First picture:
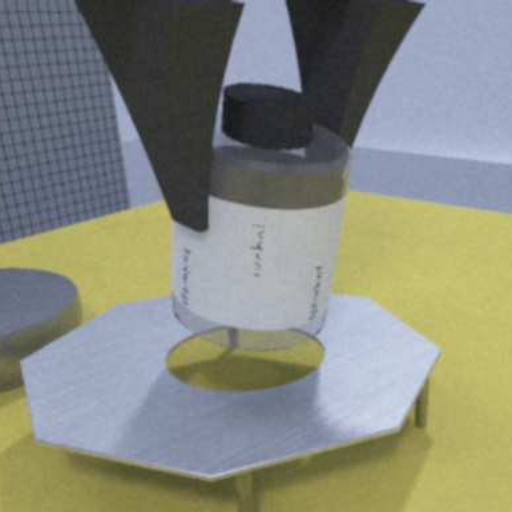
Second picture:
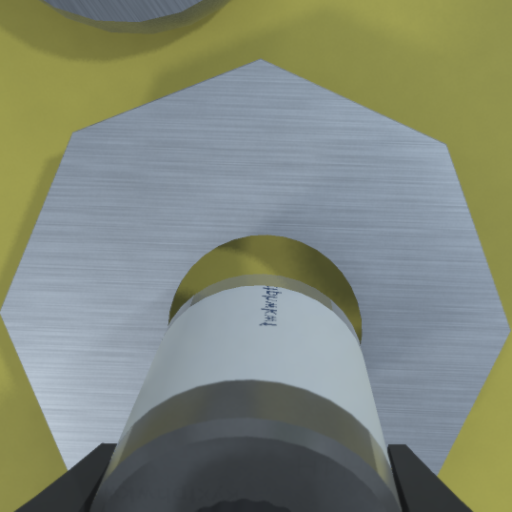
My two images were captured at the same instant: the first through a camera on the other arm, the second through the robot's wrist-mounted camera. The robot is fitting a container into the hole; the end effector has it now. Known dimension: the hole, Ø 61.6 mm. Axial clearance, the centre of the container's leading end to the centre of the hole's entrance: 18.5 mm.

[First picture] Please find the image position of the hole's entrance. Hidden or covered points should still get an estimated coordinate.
(246, 353)
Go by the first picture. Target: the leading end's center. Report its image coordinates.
(250, 312)
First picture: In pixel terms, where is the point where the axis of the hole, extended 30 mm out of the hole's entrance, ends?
(240, 280)
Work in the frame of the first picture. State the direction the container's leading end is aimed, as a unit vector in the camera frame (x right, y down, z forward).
[-0.16, 0.80, 0.58]
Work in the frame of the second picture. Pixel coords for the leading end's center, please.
(261, 364)
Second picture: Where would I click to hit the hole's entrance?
(264, 331)
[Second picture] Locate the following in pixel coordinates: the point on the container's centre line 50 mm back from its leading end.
(250, 499)
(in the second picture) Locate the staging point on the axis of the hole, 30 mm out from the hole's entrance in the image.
(259, 364)
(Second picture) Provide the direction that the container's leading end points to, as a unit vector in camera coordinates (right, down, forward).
[0.00, -0.30, 0.95]
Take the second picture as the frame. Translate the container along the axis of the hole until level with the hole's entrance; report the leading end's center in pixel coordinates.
(264, 344)
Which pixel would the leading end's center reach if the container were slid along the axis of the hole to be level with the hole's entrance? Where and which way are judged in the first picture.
(253, 356)
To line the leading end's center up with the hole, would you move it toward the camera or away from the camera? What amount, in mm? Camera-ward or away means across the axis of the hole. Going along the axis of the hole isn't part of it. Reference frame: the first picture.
away, 3.1 mm
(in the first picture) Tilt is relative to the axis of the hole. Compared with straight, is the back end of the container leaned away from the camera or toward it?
Toward the camera
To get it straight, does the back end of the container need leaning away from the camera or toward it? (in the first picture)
Away from the camera
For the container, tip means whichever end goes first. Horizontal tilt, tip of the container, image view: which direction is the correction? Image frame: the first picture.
Right
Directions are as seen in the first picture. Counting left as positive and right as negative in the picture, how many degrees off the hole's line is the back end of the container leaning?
-8°
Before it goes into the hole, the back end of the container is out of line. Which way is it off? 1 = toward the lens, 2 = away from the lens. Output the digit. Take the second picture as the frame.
2
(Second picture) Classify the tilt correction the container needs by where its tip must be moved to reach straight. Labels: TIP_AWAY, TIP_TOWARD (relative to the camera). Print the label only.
TIP_AWAY
